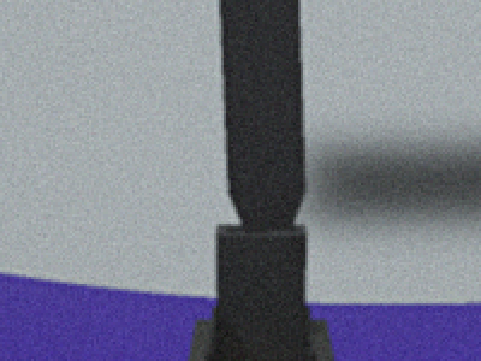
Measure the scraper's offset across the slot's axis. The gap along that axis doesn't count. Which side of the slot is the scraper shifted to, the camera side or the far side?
The camera side, 24.6 mm.

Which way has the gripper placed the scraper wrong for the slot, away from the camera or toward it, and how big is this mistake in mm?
Toward the camera, 24.6 mm.

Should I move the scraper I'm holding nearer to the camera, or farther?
I should move it farther.

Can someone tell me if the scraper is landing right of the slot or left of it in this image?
It's landing right of it.

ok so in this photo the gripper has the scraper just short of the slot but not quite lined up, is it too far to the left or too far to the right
too far to the right

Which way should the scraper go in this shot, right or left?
It should go left.

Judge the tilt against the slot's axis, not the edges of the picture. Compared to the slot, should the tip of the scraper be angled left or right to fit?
Left.
